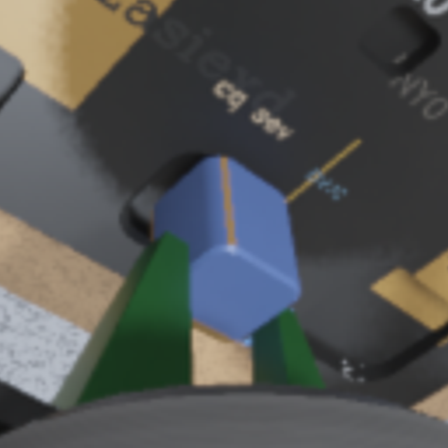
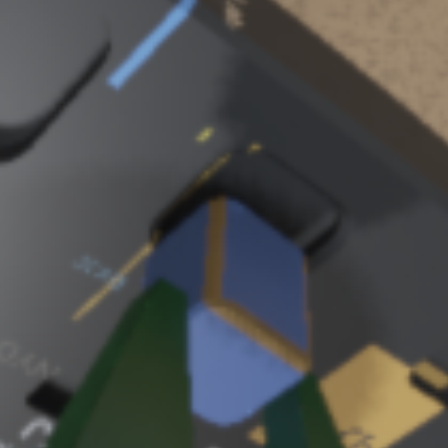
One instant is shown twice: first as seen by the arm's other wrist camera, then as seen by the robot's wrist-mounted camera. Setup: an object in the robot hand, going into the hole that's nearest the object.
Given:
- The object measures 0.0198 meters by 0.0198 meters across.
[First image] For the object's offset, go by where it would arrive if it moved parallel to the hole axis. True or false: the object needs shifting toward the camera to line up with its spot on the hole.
False
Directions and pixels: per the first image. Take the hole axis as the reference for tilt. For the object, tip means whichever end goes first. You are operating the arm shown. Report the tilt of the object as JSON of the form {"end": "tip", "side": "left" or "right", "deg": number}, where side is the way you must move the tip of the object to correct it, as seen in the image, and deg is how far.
{"end": "tip", "side": "right", "deg": 3}
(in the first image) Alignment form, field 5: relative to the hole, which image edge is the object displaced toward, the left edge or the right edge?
Right edge
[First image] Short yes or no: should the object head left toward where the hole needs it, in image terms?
Yes
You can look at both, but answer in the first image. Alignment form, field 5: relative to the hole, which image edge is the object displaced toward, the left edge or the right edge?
Right edge
